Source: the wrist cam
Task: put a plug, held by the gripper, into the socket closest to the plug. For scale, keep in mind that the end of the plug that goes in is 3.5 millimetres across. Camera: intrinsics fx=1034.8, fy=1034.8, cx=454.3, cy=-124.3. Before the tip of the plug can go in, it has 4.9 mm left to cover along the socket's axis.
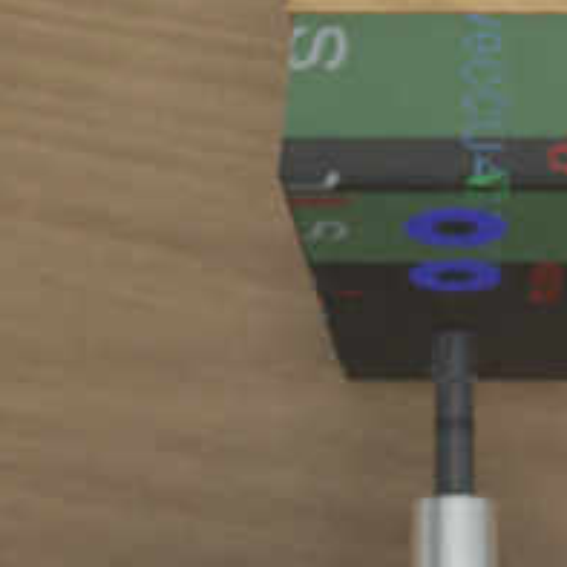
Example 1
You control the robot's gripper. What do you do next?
It's lined up and straight, so push it straight in.
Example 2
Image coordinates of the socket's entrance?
(455, 275)
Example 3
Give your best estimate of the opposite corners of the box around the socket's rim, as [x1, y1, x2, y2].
[435, 269, 475, 282]
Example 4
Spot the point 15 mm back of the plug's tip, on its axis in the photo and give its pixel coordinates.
(454, 517)
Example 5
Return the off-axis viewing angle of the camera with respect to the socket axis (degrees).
72 deg
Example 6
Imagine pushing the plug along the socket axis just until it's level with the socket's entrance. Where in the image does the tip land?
(454, 276)
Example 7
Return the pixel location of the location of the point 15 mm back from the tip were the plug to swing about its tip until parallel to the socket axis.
(454, 517)
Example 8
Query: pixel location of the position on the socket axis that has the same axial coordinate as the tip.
(455, 329)
